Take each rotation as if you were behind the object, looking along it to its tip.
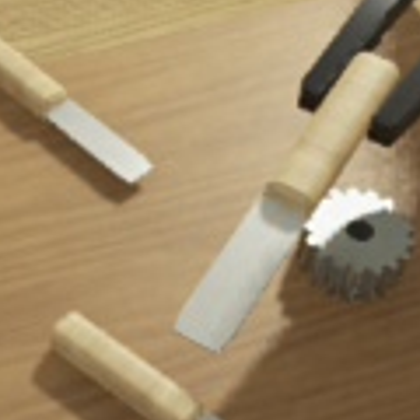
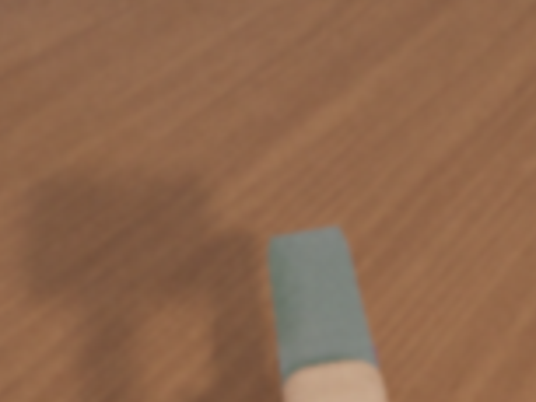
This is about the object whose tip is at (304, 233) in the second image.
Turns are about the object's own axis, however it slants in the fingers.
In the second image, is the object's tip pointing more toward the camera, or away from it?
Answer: Away
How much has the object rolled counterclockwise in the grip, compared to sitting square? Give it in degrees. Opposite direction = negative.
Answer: +4
